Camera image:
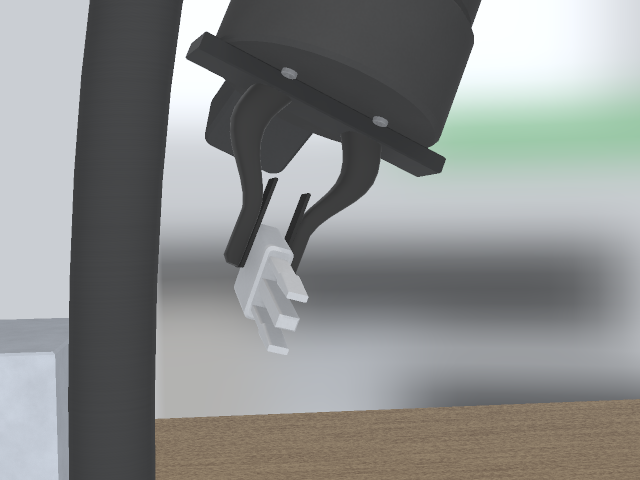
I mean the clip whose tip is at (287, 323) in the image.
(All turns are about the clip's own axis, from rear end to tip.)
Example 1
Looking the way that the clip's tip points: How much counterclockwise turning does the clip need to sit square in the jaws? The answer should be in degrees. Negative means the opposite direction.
9
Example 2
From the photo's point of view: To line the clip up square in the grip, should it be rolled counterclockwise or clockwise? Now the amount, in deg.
9° clockwise
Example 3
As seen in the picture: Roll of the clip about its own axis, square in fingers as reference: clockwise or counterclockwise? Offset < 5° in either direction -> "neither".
Counterclockwise
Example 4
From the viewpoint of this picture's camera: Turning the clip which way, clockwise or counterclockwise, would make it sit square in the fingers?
Clockwise
